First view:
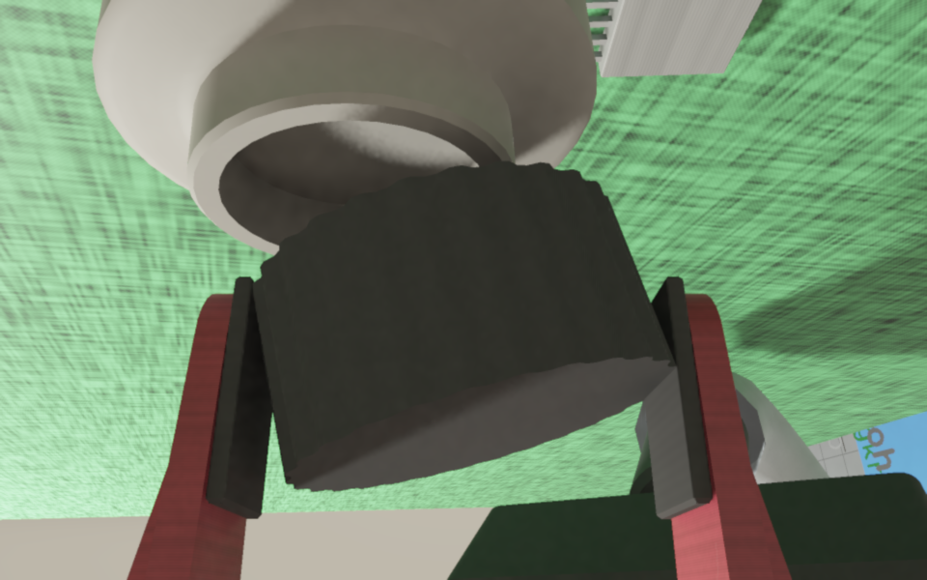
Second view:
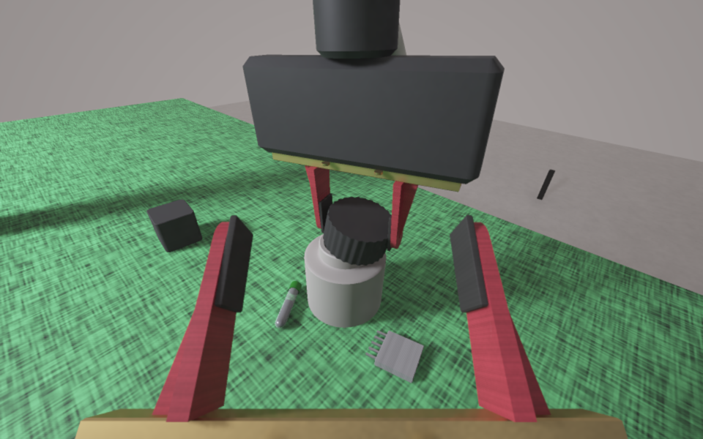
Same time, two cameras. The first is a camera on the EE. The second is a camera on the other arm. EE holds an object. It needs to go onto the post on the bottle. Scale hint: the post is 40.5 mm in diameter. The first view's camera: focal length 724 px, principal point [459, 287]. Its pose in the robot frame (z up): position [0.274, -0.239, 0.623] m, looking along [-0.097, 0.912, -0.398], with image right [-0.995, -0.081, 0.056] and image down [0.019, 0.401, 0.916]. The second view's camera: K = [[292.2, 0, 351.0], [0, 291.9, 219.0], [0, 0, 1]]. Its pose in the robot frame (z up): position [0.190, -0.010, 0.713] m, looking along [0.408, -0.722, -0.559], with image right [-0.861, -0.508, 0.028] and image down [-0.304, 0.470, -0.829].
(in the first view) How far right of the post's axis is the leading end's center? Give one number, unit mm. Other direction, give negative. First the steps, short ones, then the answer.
Leading end at [436, 266], post at [357, 201]
Gap along the axis ≈ 7.4 mm
Pushed straight on, it lands at [434, 215]
Its miss has a component of 77.0 px right
Scale that way ≈ 7.78 px/mm
Offset = 77.0 / 7.78 = 9.9 mm
Final answer: +9.9

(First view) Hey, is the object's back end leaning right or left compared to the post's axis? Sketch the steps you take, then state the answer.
Leading end at [436, 266]
20 mm back along its center line: [479, 416]
If it were straight, that would be at [444, 421]
The difference has a component of 35.6 px right
At about 8.48 px/mm, that's 35.6 / 8.48 = 4.2 mm
Its back end leans asin(4.2 / 20) = 12° that way, so its leading end points left
Final answer: Right

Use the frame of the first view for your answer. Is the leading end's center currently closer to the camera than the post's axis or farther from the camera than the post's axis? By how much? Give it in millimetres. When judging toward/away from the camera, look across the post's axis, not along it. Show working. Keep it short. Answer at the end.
The first view: leading end at [436, 266], post at [357, 201]
The second view: leading end at [354, 240], post at [345, 241]
Let g be the gap along the axis, d the offset away from the first view's camera, and s the offset to the right in the first view
s ≈ 9.9 mm
In the first view it looks 8.2 mm out along the axis: 0.86 g + 0.51 d - 0.03 s = 8.2
In the second view it looks 0.6 mm out along the axis: 0.78 g - 0.54 d - 0.31 s = 0.6
Solving: g = 7.5 mm, d = 4.0 mm
Final answer: Farther, 4.0 mm
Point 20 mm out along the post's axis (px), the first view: [357, 352]
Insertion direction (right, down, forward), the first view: [-0.06, -0.92, 0.40]
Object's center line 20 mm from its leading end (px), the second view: [361, 219]
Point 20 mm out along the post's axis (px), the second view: [346, 219]
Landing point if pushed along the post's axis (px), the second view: [354, 248]

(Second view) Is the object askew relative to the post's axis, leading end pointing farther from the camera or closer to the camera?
Farther

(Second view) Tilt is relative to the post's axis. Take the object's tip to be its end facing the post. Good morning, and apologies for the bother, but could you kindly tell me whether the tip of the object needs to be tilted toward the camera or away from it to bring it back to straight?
Toward
